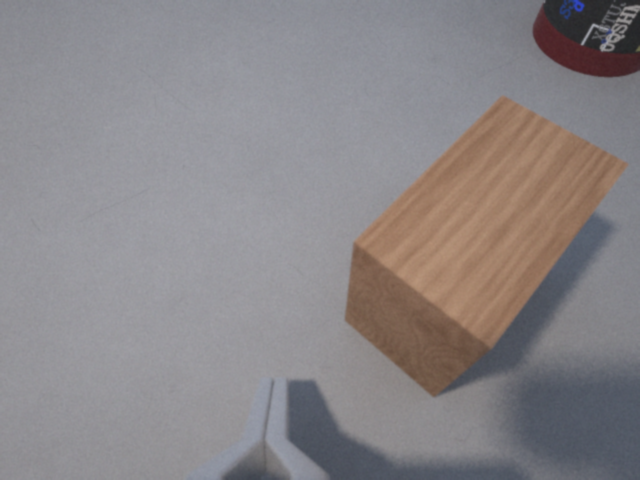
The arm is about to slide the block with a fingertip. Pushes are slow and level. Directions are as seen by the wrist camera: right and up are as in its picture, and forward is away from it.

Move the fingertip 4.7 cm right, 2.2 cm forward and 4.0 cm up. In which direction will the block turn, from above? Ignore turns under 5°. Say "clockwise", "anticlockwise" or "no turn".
clockwise

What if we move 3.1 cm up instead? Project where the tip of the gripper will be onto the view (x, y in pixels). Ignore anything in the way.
(275, 300)

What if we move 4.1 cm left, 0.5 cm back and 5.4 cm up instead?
(144, 229)
